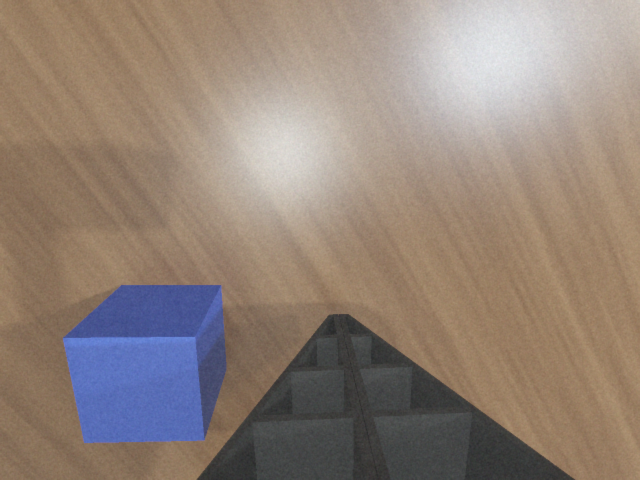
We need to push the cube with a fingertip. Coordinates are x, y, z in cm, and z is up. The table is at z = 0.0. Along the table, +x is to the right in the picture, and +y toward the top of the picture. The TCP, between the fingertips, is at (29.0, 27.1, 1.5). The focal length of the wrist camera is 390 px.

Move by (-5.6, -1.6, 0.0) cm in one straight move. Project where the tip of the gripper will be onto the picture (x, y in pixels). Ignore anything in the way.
(184, 372)

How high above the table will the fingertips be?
1.5 cm

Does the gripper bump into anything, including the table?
Yes
